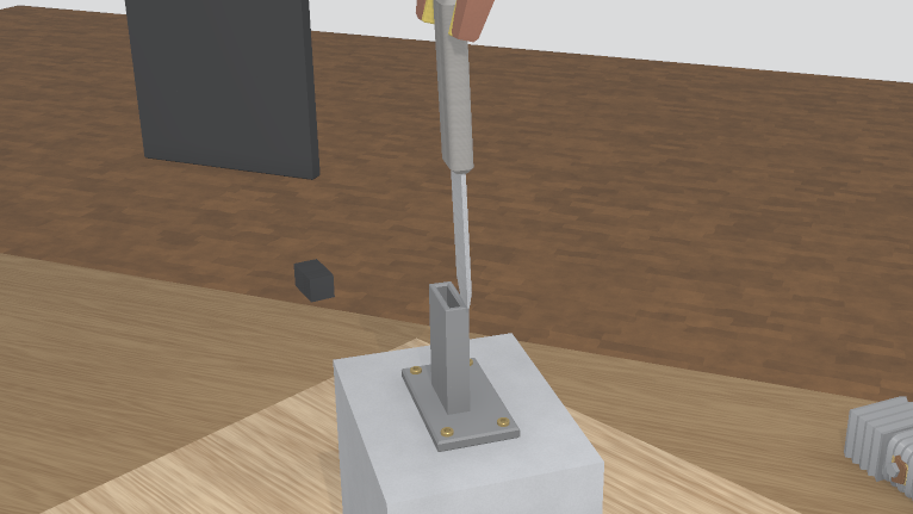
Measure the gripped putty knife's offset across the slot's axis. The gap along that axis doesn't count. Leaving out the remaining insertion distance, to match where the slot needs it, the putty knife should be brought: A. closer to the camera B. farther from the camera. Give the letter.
B
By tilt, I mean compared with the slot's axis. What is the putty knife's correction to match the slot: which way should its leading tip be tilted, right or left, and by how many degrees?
Left, 2 degrees
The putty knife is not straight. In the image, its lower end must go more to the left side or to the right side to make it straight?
left
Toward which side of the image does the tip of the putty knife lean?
Right
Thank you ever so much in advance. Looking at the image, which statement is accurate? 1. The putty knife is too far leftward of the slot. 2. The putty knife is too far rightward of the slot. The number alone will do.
2
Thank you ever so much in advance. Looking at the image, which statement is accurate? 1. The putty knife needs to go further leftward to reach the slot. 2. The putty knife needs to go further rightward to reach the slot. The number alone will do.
1
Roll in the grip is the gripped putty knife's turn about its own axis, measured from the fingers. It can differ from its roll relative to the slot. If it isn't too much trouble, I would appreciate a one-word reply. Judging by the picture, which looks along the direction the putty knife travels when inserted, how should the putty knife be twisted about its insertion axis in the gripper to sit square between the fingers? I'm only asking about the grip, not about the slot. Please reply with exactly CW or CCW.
CCW
